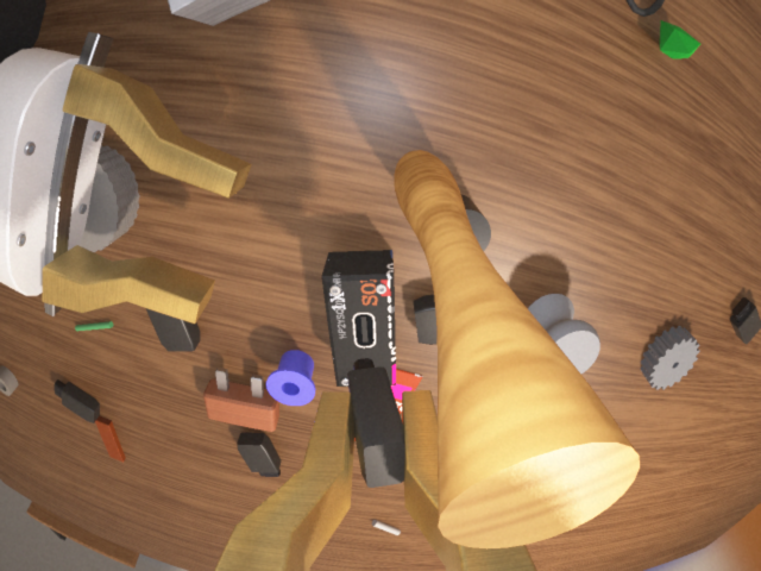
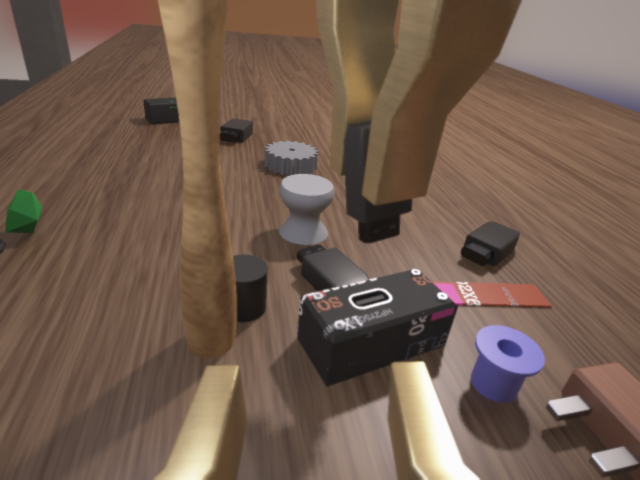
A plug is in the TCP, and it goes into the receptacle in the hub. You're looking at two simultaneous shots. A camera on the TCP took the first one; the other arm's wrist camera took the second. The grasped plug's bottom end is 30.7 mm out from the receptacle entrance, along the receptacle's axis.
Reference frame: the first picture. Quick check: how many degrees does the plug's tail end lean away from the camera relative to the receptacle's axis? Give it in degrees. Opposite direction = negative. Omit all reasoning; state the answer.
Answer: -6
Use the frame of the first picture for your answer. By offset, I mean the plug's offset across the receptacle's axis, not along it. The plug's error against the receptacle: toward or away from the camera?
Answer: Toward
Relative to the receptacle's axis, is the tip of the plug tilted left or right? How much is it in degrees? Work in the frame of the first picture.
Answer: left, 9 deg
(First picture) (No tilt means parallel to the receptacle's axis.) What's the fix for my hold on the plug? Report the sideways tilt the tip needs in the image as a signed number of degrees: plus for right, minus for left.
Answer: 9°
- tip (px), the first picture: (364, 376)
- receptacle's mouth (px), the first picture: (364, 330)
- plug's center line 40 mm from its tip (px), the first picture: (382, 456)
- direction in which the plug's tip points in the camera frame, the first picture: [-0.17, -0.39, 0.90]
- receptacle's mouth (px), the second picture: (370, 298)
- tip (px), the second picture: (379, 236)
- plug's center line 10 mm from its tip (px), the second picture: (379, 212)
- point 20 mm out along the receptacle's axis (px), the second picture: (378, 260)
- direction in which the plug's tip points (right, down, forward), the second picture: [0.07, 0.91, 0.42]
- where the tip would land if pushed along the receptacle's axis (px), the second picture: (367, 297)
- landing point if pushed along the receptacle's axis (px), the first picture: (366, 329)
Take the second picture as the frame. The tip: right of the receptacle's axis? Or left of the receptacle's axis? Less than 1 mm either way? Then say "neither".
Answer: left
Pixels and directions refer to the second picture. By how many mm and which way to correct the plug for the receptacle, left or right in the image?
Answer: 1 mm right
